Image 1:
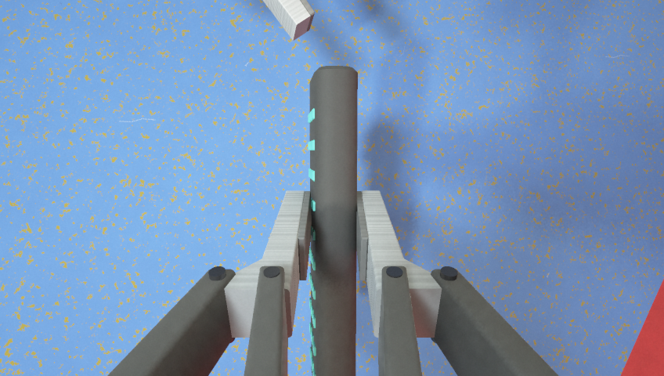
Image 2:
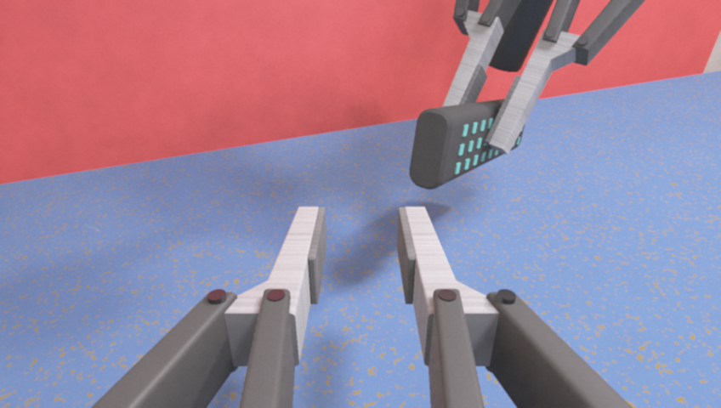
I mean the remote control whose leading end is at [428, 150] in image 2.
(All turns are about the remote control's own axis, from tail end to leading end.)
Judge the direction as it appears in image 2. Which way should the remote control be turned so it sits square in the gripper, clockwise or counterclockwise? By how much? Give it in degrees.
8 deg clockwise
